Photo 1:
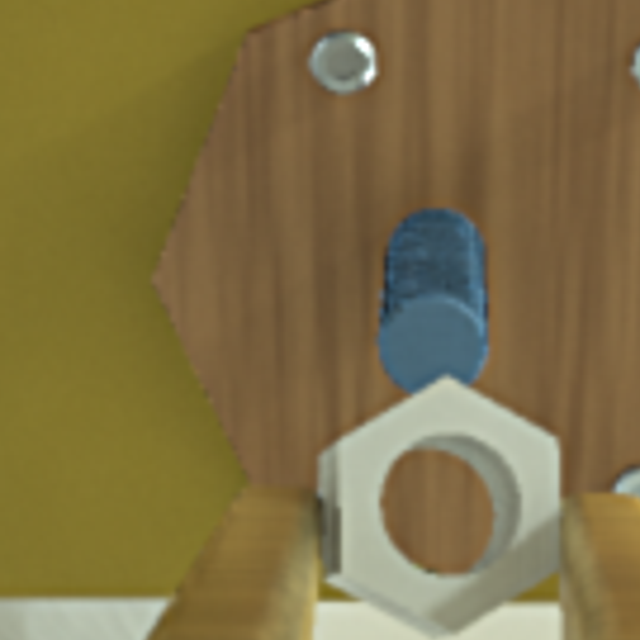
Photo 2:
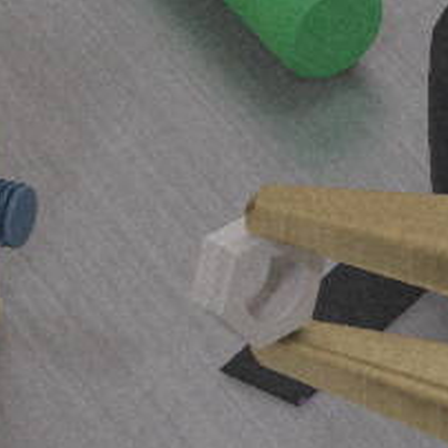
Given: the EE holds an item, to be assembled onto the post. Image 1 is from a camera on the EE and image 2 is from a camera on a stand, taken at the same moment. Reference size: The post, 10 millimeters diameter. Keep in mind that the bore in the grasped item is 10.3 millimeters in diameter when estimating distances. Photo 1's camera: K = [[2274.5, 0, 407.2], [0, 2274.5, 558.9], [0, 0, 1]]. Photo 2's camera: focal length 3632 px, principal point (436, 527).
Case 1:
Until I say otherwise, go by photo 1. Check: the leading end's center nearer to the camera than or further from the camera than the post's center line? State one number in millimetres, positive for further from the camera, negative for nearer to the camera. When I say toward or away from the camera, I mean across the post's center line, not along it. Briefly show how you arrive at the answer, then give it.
Photo 1: leading end at (427, 516), post at (432, 348)
Photo 2: leading end at (240, 270), post at (23, 217)
Let g be the gap along the axis, d the offset away from photo 1's camera, and s the offset to the right in photo 1
s ≈ 0.0 mm
In photo 1 it looks 12.5 mm out along the axis: 0.36 g + 0.93 d = 12.5
In photo 2 it looks 31.9 mm out along the axis: 0.92 g + 0.29 d - 0.25 s = 31.9
Solving: g = 34.7 mm, d = 0.0 mm
Final answer: 0.0
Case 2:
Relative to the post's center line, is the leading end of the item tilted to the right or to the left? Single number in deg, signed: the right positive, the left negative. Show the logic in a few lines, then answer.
Leading end at (427, 516)
10 mm back along its center line: (455, 502)
If it were straight, that would be at (425, 575)
The difference has a component of 27.9 px to the right
At about 14.16 px/mm, that's 27.9 / 14.16 = 2.0 mm
Its rear end leans asin(2.0 / 10) = 12° that way, so its leading end points to the left
Final answer: -12
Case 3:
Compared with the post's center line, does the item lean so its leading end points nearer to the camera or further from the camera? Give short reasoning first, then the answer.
Leading end at (427, 516)
10 mm back along its center line: (455, 502)
If it were straight, that would be at (425, 575)
The difference has a component of 64.5 px nearer to the camera
At about 12.76 px/mm, that's 64.5 / 12.76 = 5.1 mm
Its rear end leans asin(5.1 / 10) = 31° that way, so its leading end points further from the camera
Final answer: Further
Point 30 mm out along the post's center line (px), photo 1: (428, 489)
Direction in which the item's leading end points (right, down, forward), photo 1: [-0.19, 0.08, 0.98]
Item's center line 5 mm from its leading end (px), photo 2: (260, 281)
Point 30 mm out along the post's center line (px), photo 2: (211, 263)
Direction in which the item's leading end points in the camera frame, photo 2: [-0.61, -0.37, 0.70]
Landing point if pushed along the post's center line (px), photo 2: (24, 217)
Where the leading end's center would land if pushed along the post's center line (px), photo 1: (432, 350)
